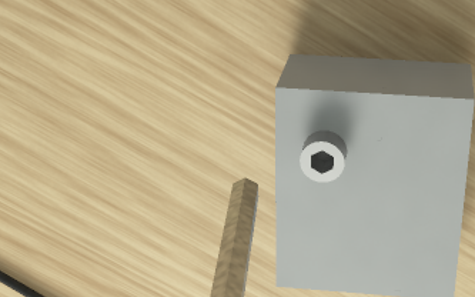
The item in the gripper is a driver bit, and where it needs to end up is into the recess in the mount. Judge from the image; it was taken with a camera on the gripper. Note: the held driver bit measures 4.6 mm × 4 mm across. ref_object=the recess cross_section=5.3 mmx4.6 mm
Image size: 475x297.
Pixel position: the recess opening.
(322, 162)
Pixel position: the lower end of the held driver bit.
(245, 189)
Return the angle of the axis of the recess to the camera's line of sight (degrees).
26 degrees
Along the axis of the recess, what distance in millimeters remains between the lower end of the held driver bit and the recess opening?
37.9 mm
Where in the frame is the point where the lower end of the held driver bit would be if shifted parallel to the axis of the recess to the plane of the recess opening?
(281, 100)
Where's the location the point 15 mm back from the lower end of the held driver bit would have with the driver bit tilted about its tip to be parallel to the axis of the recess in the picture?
(226, 237)
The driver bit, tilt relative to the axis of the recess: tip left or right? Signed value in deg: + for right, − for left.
-6
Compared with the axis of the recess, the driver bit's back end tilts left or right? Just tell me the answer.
right
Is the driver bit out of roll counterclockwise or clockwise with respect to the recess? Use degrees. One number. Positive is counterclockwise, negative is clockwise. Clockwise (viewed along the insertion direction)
1
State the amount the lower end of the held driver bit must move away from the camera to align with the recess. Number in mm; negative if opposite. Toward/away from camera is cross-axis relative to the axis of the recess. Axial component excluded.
10.0
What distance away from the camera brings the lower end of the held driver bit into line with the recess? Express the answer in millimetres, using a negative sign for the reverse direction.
10.0
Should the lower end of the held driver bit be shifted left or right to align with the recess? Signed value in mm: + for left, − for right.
-11.2
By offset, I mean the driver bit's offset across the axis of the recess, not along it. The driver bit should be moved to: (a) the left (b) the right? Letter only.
b
